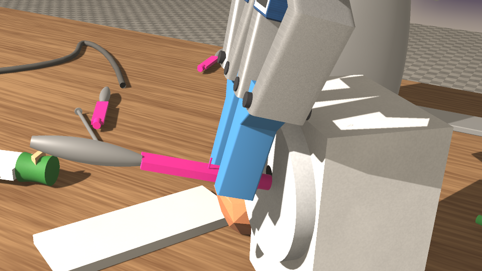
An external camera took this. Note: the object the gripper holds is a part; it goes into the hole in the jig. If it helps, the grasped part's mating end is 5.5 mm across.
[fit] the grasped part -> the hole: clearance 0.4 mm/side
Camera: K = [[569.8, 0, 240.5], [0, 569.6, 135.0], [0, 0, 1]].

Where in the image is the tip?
(269, 182)
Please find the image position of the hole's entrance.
(269, 174)
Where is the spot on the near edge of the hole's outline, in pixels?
(272, 173)
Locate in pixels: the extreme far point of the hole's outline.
(266, 174)
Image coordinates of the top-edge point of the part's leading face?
(270, 174)
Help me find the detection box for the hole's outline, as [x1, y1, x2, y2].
[265, 165, 272, 182]
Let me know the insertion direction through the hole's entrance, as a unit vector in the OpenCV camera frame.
[0.95, -0.08, 0.30]
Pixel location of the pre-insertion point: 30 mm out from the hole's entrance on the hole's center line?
(185, 182)
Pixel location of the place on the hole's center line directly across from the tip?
(265, 174)
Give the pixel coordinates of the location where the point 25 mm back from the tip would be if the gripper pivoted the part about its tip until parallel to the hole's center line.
(199, 190)
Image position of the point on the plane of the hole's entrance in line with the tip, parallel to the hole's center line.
(273, 182)
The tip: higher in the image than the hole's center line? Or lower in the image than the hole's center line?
Lower
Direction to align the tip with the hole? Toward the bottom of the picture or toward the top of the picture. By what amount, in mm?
Up, 3.0 mm
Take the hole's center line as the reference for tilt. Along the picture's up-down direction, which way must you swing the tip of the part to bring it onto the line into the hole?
Upward
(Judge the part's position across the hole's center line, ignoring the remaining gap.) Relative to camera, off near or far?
Near
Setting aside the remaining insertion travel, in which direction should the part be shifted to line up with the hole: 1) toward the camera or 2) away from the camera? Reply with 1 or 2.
2
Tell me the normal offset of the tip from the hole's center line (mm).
4.7 mm
